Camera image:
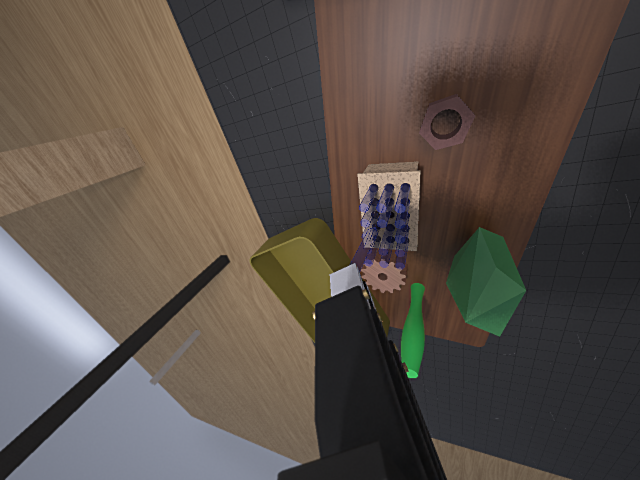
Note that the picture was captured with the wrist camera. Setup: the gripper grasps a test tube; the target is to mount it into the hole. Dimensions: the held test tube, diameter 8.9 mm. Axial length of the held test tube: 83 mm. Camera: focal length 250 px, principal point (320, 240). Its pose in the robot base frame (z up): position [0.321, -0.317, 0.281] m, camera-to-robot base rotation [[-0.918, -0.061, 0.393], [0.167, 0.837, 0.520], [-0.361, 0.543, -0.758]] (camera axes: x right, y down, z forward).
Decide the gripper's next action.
Tilt the test tube's tail end 3° to the right and 3° toward the viewer, pivoting on its leading end. Shift the test tube 9.7 mm to the right and 12.1 mm away from the viewer. Then slide it straight in.
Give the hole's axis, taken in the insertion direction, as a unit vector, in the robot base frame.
[0.00, 0.00, -1.00]
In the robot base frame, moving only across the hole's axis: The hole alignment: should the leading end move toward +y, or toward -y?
+y
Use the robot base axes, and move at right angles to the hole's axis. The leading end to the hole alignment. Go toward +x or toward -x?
-x
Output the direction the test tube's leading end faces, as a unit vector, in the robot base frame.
[-0.07, -0.02, -1.00]
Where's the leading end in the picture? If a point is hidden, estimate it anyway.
(374, 227)
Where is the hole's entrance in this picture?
(389, 215)
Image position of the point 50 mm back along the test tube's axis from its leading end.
(357, 262)
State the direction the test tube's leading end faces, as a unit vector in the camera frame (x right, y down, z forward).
[0.42, -0.56, 0.72]
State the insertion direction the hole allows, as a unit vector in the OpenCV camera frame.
[0.36, -0.54, 0.76]
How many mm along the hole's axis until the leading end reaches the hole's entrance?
51.7 mm
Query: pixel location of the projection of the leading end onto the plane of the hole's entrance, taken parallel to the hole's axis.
(384, 202)
